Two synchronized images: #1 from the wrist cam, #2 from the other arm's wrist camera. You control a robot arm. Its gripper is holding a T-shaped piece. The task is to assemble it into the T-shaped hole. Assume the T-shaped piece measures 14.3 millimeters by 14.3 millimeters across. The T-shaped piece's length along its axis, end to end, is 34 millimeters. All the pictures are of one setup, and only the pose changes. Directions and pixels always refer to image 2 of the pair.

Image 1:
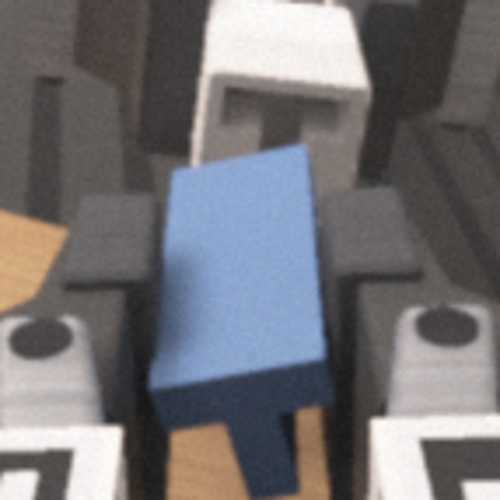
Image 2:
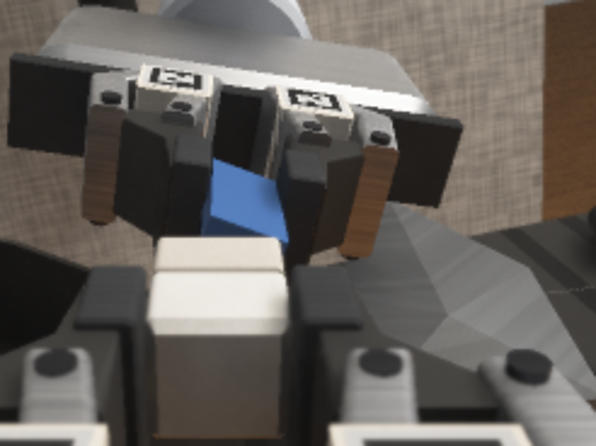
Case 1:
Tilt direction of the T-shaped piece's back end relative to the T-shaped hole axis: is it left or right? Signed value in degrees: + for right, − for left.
0
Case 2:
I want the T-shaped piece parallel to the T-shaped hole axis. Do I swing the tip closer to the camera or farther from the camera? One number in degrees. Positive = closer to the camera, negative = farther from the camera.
-3
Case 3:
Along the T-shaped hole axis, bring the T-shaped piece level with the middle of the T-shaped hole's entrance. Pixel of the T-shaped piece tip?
(236, 299)

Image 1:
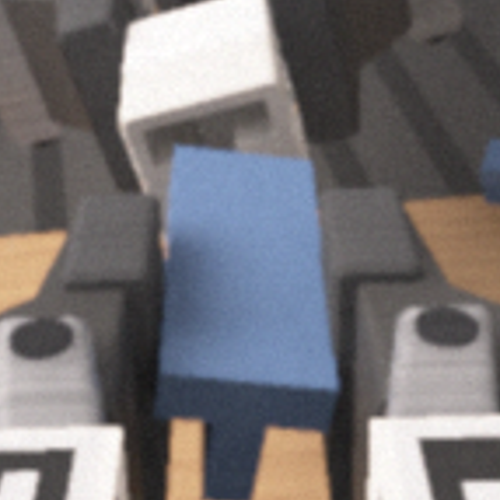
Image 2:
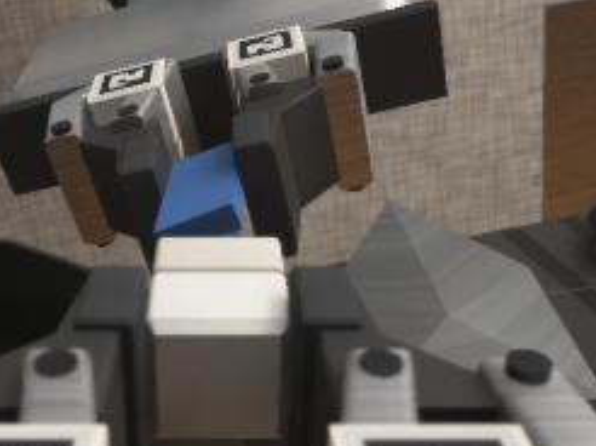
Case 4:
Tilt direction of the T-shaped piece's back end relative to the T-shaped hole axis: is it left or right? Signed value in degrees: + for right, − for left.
2
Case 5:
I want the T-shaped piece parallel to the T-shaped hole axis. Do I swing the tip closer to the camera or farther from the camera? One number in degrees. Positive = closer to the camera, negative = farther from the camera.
0
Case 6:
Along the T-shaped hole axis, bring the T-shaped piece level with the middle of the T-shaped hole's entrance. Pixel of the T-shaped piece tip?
(208, 283)

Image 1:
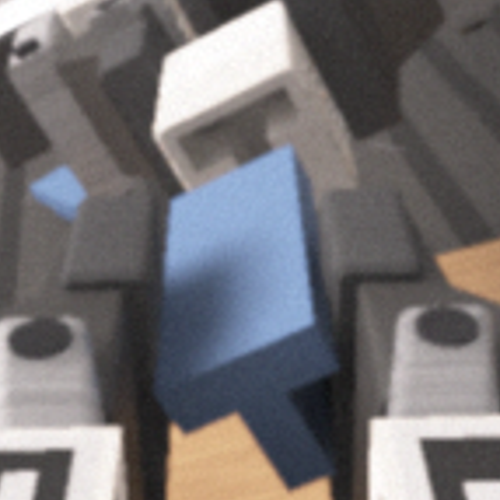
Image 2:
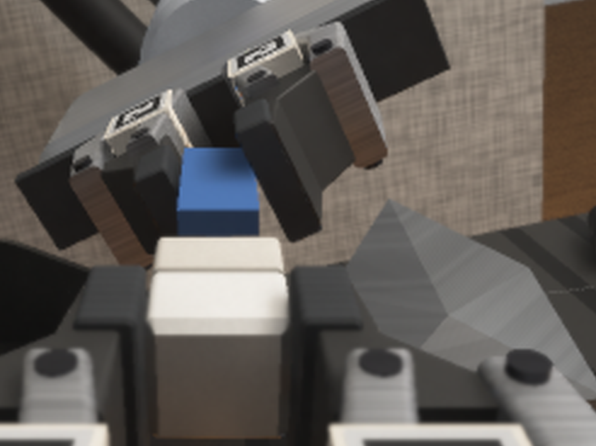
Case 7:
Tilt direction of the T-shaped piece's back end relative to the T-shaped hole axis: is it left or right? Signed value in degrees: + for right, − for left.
0
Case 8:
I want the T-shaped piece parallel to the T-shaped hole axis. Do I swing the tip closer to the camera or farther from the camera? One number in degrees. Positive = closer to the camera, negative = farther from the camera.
0
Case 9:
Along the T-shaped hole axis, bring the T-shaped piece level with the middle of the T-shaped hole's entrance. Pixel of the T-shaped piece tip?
(218, 290)

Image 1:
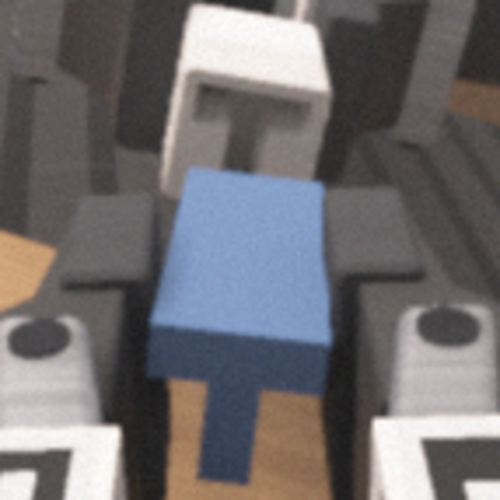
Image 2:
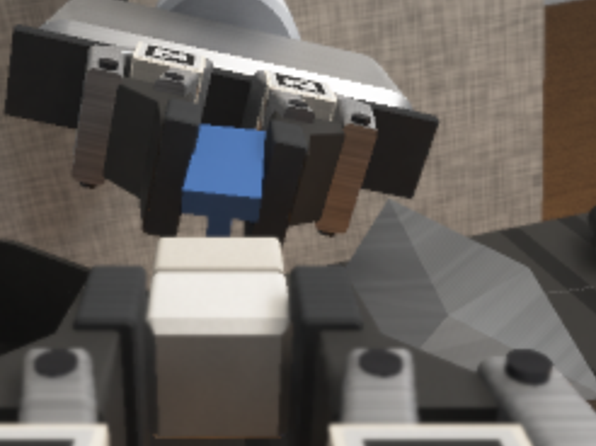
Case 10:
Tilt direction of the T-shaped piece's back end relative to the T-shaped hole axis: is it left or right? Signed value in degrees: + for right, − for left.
4
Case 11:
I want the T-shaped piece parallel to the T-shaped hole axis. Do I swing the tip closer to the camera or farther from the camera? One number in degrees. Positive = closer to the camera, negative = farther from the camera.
3
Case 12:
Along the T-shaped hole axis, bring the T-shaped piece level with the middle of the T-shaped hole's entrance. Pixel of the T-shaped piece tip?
(218, 290)

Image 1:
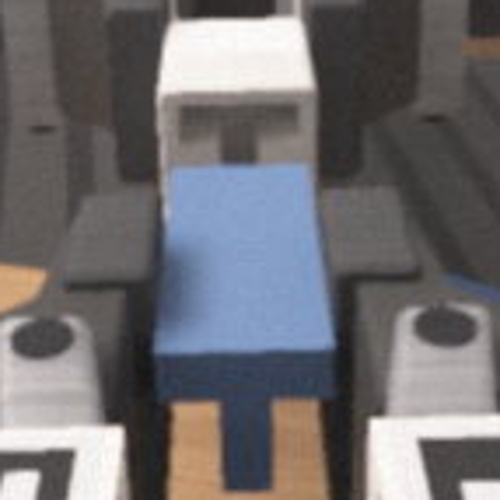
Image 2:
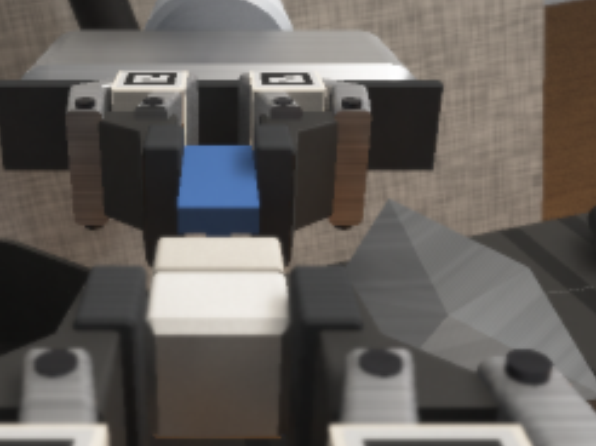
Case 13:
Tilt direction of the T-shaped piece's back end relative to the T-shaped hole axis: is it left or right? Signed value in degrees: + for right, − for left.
0
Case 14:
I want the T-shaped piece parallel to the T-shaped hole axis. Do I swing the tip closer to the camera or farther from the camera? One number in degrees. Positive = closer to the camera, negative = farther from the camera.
0
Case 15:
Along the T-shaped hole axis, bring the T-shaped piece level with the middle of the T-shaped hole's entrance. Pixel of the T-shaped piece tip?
(218, 289)

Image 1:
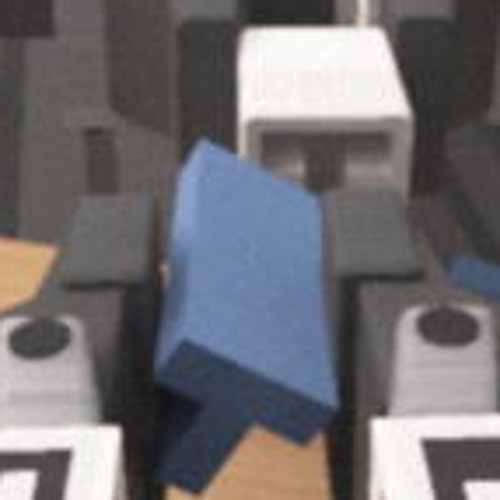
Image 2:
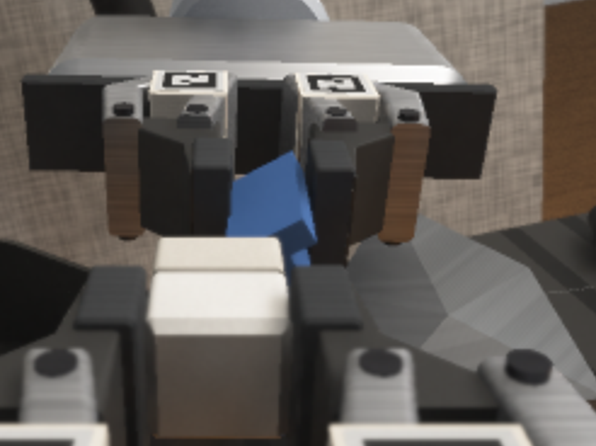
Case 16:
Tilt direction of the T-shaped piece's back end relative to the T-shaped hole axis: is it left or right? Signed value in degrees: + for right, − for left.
2
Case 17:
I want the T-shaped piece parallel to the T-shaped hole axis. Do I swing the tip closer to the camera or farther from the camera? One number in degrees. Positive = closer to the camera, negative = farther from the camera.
0
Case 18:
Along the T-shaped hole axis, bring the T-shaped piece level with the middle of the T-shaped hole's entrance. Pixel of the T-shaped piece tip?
(287, 290)
